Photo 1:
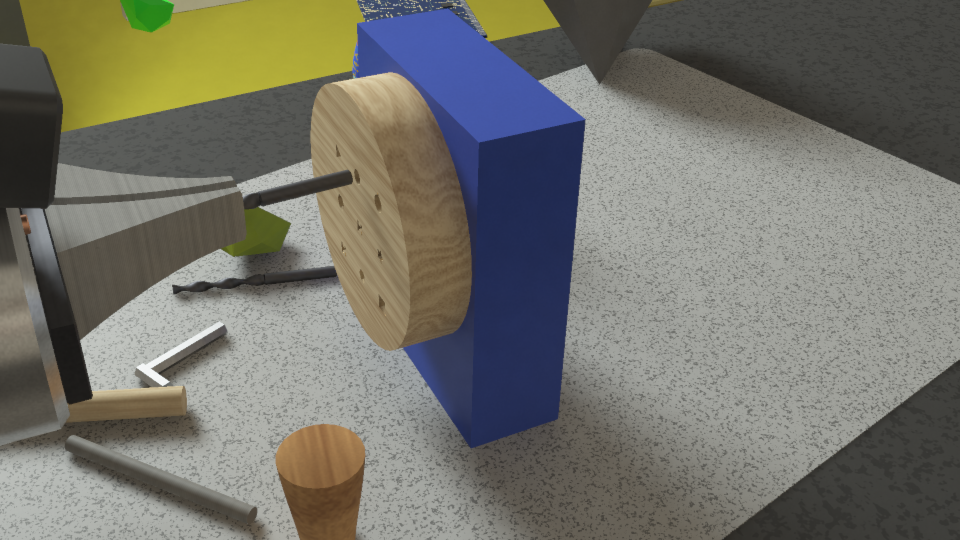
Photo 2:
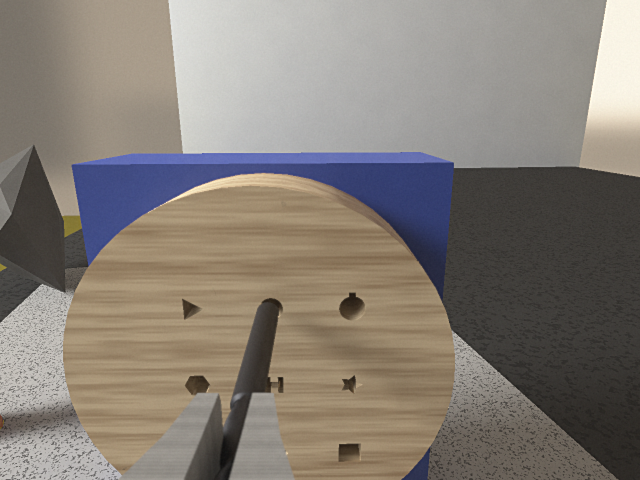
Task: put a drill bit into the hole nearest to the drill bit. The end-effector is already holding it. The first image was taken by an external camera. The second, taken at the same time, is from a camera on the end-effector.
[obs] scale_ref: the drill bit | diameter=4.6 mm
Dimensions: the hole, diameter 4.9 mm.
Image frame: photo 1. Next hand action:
Shift the drill bit 1 mm toward the bottom of the picture. Then slide it straight in.
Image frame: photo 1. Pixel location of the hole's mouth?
(357, 176)
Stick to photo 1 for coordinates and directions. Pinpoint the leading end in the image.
(350, 176)
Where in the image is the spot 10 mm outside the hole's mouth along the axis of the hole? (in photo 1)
(325, 183)
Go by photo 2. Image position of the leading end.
(268, 311)
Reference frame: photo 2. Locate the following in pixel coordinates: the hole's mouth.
(271, 308)
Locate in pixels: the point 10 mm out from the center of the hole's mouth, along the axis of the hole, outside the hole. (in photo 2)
(265, 332)
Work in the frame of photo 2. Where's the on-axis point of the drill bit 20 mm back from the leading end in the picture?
(254, 370)
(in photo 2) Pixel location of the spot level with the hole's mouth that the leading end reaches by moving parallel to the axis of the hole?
(269, 307)
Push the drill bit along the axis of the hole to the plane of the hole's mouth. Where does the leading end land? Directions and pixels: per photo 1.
(356, 175)
